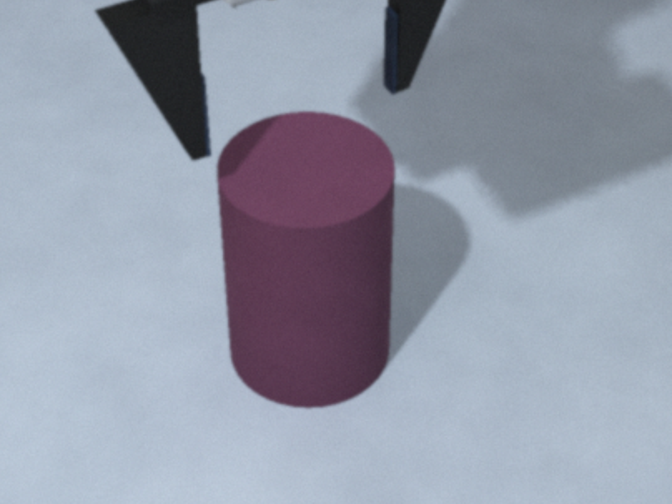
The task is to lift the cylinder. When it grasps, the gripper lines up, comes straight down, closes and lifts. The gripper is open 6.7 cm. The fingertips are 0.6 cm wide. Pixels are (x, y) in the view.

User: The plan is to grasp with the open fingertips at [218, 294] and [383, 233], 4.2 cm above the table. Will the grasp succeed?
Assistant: Yes.
